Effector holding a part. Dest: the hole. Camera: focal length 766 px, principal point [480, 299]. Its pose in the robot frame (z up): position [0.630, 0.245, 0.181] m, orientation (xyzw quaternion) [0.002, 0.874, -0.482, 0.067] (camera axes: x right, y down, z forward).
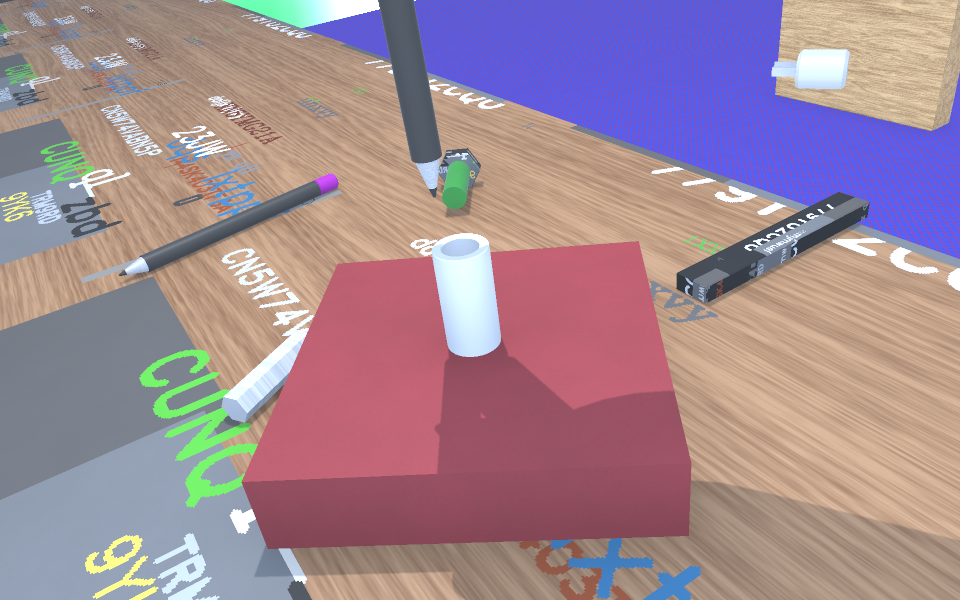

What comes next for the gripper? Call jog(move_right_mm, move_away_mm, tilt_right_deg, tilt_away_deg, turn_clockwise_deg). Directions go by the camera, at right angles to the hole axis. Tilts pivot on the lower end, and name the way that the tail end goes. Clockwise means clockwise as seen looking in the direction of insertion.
jog(5.6, -7.5, 2, 2, 0)
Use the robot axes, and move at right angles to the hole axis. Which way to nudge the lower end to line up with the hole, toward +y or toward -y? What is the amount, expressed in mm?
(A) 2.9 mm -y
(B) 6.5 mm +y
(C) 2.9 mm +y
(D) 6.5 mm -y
B
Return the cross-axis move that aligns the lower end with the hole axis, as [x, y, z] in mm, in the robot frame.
[-6.8, 6.5, 0.0]
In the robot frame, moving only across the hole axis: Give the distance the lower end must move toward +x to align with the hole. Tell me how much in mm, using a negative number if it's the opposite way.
-6.8
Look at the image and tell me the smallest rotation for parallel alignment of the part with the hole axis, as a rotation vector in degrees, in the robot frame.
[2, -1, 0]
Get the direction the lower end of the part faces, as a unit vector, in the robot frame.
[-0.02, -0.03, -1.00]
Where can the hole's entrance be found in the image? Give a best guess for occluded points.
[460, 246]
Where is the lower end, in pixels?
[434, 196]
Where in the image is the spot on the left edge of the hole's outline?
[441, 249]
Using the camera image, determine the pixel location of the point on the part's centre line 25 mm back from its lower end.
[419, 122]
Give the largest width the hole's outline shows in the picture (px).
39
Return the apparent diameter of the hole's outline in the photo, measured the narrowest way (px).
18
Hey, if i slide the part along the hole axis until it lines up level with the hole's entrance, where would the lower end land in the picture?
[441, 238]
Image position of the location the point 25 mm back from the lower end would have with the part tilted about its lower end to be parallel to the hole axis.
[422, 121]
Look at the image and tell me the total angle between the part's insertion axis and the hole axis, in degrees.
2
